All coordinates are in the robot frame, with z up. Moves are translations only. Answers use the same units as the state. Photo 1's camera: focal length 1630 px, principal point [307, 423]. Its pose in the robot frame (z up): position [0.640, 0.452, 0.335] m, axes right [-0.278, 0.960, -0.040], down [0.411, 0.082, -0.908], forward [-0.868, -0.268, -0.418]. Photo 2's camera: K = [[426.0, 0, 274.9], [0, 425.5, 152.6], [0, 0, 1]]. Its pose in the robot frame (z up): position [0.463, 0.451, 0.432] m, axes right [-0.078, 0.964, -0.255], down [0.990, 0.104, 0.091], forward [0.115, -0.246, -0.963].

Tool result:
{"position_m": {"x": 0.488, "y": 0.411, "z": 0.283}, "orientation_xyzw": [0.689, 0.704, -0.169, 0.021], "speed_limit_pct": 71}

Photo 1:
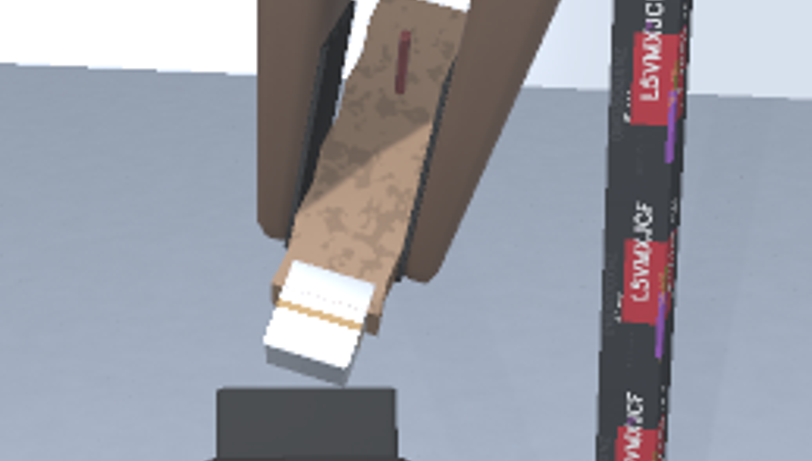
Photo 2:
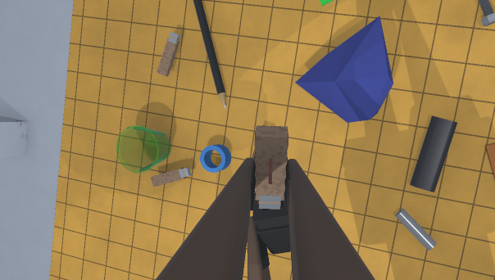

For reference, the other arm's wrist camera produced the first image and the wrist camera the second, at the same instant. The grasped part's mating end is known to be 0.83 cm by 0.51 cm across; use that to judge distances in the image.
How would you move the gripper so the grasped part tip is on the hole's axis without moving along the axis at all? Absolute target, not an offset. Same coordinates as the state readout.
{"x": 0.486, "y": 0.410, "z": 0.281}
